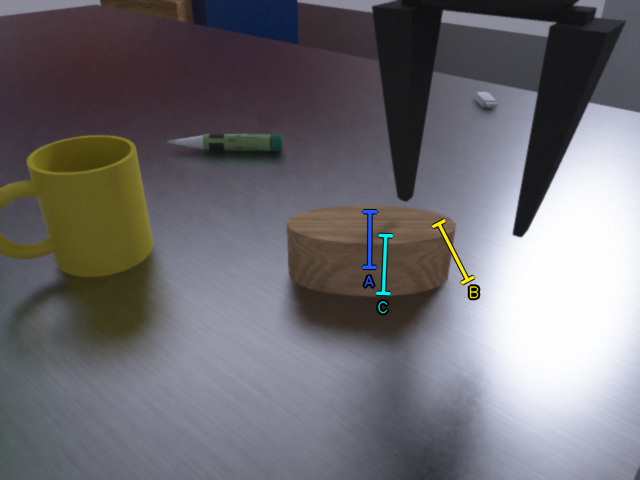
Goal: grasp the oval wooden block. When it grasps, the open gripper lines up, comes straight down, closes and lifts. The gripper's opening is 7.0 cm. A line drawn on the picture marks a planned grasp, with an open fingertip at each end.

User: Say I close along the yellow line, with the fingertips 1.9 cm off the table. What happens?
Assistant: It slips out as the fingers close.
